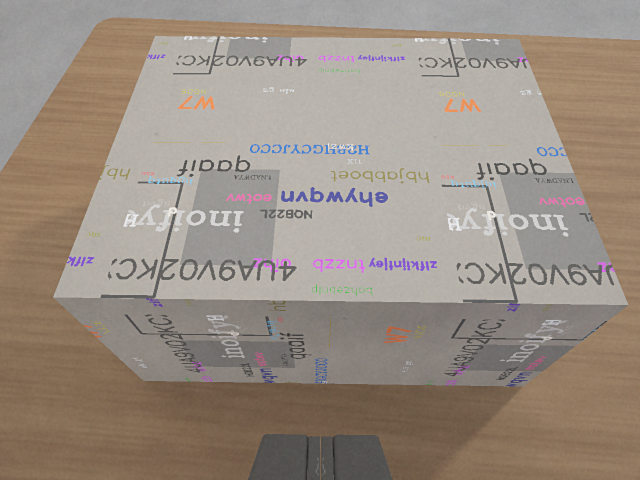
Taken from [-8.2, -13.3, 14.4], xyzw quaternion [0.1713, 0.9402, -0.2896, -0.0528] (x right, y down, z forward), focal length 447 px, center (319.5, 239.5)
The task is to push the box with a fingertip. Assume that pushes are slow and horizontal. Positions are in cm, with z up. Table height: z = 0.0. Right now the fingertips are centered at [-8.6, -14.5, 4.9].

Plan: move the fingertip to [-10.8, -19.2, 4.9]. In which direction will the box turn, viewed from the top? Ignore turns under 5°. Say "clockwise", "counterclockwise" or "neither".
neither

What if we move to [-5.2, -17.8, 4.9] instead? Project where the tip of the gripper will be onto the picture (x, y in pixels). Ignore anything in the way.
[114, 366]

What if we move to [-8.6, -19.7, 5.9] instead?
[241, 229]
